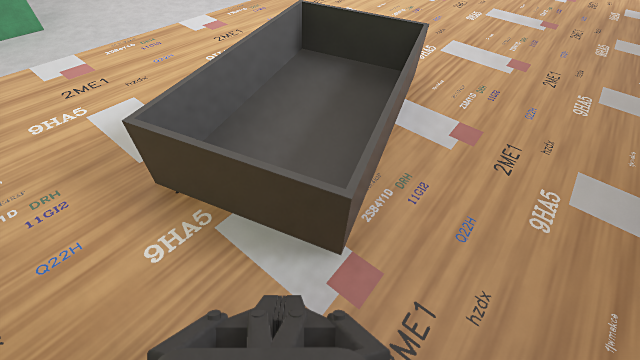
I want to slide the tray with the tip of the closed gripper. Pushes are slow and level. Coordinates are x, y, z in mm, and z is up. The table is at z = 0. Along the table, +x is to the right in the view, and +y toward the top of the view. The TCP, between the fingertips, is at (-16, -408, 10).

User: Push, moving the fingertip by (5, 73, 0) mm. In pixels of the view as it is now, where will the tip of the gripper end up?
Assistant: (301, 187)

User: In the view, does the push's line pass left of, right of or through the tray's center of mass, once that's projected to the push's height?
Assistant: Through it

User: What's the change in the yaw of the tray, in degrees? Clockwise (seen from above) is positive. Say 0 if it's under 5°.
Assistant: 0

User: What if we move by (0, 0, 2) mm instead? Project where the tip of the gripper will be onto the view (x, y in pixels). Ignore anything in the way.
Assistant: (281, 316)

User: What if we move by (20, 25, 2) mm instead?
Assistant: (329, 262)

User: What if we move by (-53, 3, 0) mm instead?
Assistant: (158, 307)

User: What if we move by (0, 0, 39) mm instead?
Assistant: (275, 276)

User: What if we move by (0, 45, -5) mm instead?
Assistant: (289, 233)
